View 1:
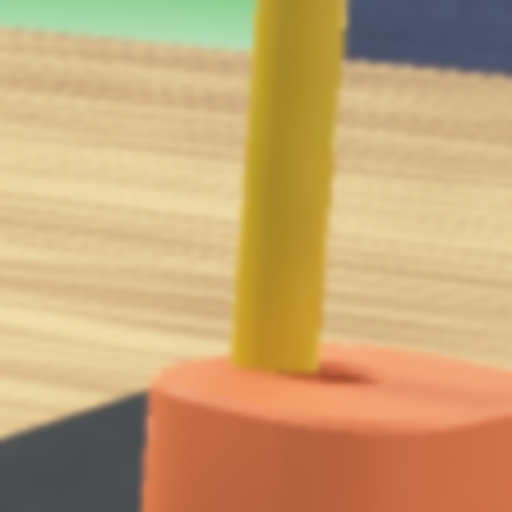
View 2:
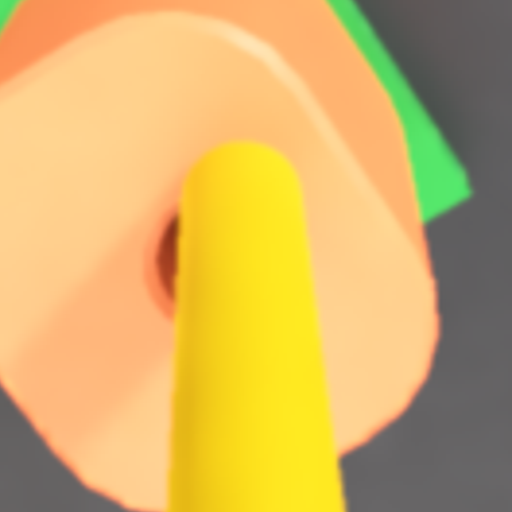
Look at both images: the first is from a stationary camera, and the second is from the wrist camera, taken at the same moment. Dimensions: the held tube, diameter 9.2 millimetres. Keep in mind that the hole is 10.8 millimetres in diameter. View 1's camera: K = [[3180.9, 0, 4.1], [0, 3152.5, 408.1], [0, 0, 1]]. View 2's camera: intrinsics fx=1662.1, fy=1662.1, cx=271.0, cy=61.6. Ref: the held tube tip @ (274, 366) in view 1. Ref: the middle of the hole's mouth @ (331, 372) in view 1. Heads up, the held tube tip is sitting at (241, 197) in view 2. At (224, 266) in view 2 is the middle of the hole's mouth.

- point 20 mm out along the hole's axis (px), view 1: (347, 182)
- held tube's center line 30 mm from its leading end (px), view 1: (295, 78)
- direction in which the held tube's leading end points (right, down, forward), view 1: [-0.06, 0.99, 0.16]
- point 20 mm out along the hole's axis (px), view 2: (213, 389)
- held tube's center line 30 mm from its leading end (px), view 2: (249, 389)
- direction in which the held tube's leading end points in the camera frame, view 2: [-0.03, -0.30, 0.95]
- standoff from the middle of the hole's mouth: 0.4 mm
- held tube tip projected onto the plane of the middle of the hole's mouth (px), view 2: (241, 196)
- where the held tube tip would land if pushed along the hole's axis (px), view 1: (273, 369)
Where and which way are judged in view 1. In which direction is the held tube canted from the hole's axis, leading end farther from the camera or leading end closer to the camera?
closer
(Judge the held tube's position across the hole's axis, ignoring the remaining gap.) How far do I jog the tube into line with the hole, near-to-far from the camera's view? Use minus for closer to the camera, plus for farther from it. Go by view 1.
+0.8 mm
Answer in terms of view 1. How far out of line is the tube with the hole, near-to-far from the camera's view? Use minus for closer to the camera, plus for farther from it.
-0.8 mm
